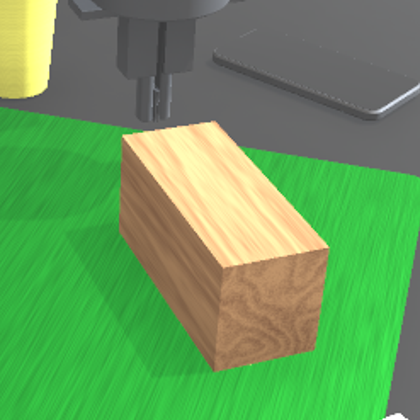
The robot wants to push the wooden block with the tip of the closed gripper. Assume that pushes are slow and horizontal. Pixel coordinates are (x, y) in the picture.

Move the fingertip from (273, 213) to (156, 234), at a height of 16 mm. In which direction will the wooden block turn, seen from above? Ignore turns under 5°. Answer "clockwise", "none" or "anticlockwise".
anticlockwise
